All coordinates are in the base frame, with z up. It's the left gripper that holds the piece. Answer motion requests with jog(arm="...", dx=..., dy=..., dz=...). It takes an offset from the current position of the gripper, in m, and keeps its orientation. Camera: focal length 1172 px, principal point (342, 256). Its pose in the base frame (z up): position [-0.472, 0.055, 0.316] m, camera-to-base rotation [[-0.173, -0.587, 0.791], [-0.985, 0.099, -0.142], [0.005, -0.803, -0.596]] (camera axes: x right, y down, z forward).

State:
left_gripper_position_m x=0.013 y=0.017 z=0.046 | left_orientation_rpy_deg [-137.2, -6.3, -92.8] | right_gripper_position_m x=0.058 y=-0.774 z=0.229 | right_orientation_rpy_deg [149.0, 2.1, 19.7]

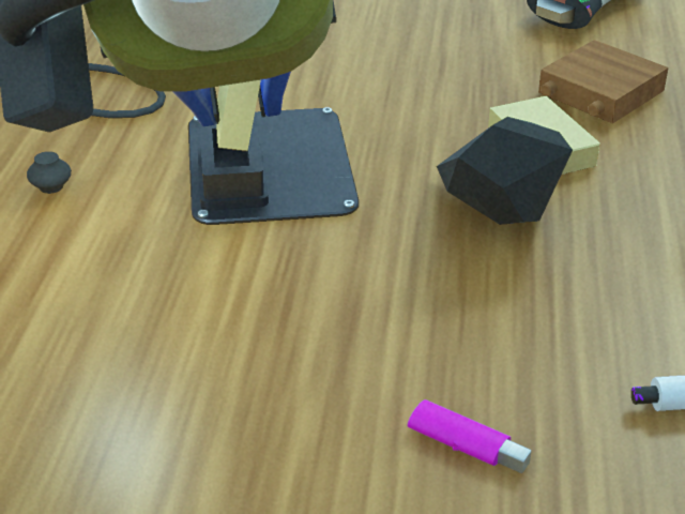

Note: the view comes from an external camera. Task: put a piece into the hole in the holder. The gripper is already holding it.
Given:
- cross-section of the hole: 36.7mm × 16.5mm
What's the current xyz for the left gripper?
x=0.013 y=0.017 z=0.046
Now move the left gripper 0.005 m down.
jog(arm="left", dx=0.000, dy=0.000, dz=-0.005)
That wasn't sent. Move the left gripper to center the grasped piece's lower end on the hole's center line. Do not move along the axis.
jog(arm="left", dx=0.006, dy=0.000, dz=0.000)
